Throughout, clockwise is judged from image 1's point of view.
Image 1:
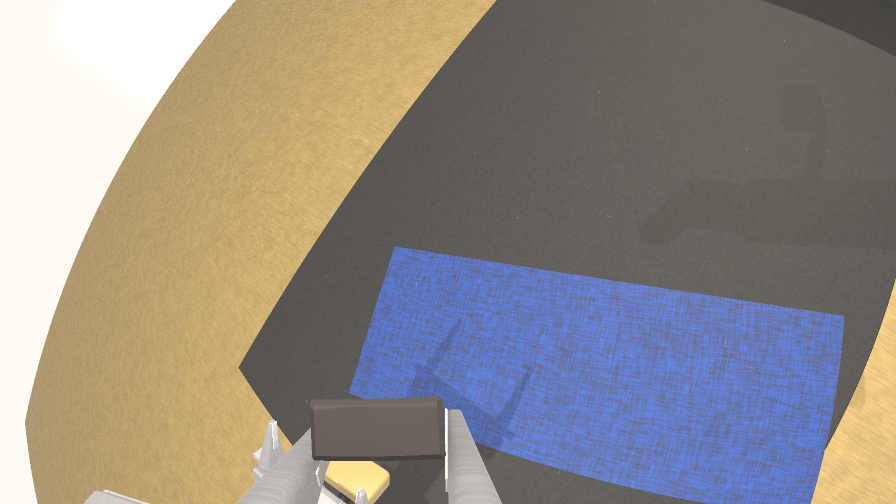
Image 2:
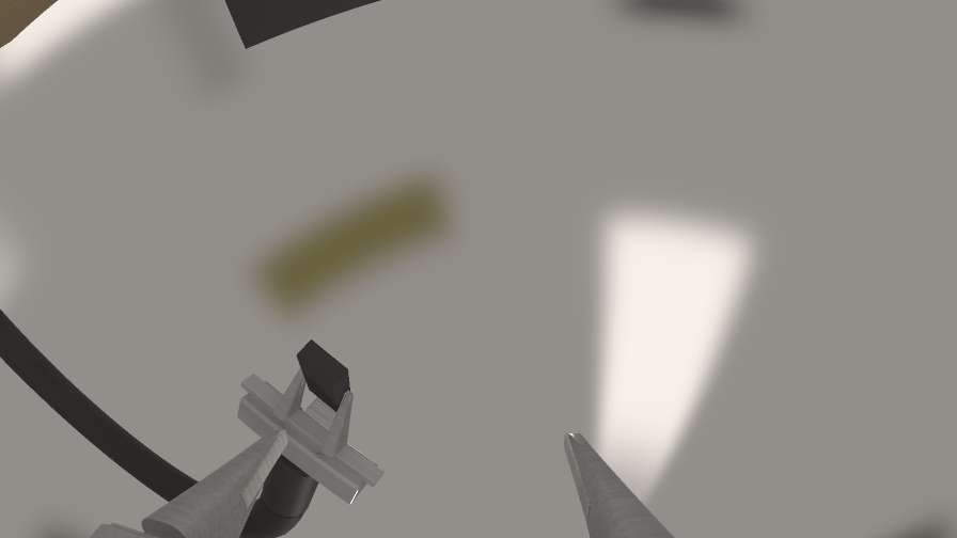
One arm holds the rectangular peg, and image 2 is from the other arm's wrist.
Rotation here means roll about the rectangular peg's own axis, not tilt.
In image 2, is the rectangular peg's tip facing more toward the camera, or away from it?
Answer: toward
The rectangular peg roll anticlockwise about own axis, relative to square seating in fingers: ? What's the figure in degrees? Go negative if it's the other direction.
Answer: +3
